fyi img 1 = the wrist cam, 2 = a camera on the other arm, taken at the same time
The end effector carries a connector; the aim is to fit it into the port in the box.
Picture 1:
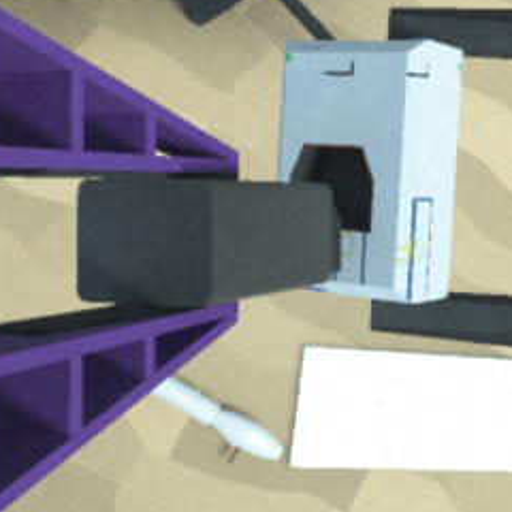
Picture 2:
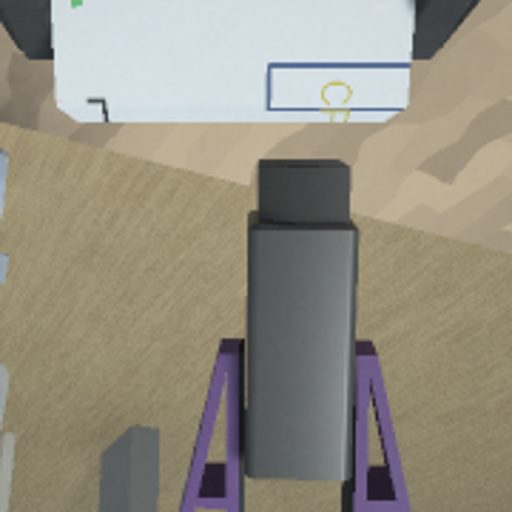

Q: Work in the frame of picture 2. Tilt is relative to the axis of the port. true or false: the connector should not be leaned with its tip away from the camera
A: true
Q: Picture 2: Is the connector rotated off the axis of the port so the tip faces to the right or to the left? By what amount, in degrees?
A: 1 degree left
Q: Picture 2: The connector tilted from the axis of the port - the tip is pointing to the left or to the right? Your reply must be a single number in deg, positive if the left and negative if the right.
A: 1
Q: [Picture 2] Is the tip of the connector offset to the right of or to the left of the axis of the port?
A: Right
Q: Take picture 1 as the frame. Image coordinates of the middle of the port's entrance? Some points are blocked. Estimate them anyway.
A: (330, 186)
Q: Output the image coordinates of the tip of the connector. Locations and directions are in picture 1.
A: (299, 230)
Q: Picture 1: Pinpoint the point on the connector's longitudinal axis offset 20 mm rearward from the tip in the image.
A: (242, 234)
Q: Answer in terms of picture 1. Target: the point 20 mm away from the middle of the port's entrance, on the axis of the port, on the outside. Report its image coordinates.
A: (262, 184)
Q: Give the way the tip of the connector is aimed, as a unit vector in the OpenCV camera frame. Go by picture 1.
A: [0.31, 0.01, 0.95]
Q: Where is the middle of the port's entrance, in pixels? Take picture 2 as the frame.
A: (252, 104)
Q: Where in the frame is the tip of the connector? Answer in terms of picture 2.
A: (301, 162)
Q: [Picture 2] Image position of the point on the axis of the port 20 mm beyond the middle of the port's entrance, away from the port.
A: (249, 234)
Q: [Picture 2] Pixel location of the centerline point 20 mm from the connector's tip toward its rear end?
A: (298, 292)
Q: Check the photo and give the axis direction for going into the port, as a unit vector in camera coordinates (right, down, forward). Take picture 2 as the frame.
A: [0.00, -0.94, -0.33]
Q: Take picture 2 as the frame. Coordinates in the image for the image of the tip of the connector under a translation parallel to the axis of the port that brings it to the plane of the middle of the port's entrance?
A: (303, 104)
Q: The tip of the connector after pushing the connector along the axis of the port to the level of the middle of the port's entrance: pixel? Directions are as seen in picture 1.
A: (327, 229)
